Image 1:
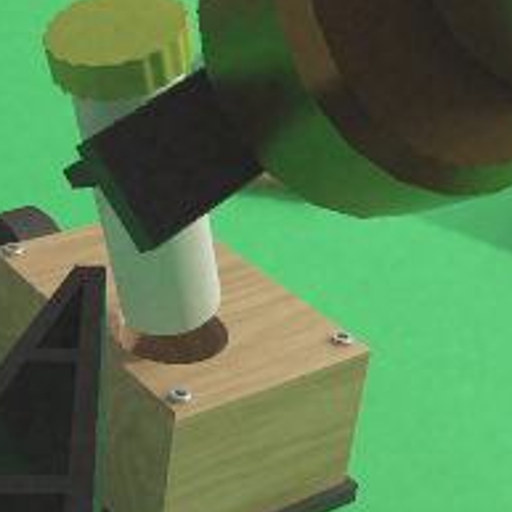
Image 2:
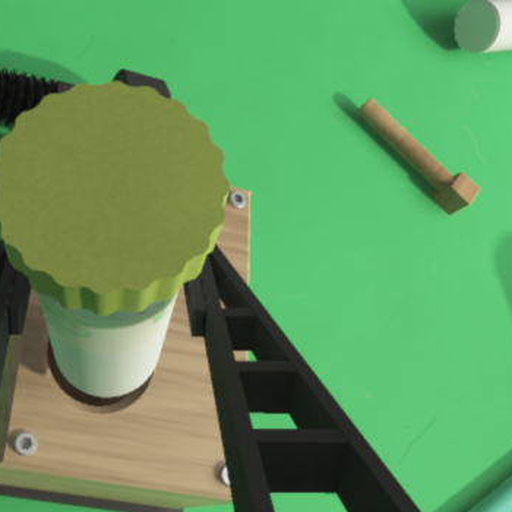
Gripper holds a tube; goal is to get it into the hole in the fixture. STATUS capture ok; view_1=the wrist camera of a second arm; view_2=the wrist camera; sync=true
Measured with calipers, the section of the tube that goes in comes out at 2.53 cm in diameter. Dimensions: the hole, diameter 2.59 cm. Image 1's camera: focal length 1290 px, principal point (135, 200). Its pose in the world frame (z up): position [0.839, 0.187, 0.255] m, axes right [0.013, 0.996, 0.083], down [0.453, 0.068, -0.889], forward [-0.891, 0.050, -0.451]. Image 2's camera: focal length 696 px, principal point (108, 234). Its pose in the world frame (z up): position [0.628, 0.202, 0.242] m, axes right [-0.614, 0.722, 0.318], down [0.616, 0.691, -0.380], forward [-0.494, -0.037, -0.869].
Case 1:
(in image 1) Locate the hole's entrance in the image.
(170, 331)
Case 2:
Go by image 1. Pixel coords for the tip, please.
(171, 302)
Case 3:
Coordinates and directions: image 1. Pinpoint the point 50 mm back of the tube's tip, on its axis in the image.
(139, 144)
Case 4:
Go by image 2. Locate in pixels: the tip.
(106, 344)
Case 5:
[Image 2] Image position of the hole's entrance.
(99, 352)
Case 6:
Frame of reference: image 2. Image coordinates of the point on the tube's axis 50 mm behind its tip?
(107, 267)
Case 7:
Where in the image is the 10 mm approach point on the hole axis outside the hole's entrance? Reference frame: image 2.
(112, 342)
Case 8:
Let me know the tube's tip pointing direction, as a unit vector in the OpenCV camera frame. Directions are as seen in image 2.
[-0.01, 0.41, 0.91]
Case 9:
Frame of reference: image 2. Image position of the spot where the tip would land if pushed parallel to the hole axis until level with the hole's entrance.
(95, 353)
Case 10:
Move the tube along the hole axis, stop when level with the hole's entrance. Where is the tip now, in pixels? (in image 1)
(167, 332)
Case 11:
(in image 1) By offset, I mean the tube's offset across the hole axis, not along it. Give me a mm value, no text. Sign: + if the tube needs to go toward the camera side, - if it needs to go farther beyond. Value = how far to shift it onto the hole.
-0.9
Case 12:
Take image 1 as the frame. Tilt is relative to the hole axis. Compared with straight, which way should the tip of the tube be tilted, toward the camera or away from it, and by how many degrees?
Toward the camera, 13°
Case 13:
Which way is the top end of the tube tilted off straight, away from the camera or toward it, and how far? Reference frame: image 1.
Toward the camera, 13 degrees
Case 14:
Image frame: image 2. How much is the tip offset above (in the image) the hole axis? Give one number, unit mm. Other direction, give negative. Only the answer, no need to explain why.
-0.2
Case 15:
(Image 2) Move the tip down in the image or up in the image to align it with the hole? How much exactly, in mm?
Up, 0.2 mm
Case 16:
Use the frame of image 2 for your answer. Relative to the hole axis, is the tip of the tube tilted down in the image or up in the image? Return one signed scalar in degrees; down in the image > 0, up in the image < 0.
+1
